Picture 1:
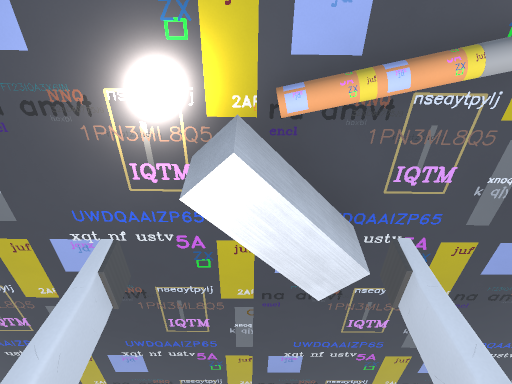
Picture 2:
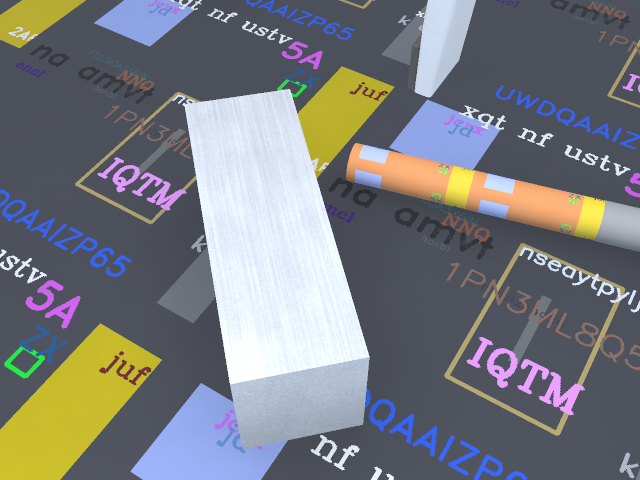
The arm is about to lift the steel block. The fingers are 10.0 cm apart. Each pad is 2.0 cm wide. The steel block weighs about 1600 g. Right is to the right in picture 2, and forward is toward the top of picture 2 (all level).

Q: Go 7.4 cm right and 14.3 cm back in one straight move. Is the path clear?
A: Yes.
